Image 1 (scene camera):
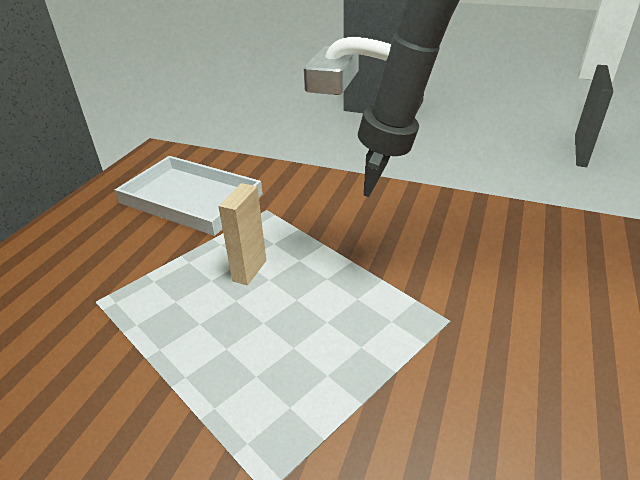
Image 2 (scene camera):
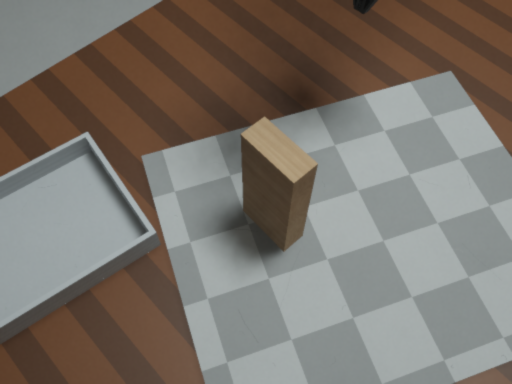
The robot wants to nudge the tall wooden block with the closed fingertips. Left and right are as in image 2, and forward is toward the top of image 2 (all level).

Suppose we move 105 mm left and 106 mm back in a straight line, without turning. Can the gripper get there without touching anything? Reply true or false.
true
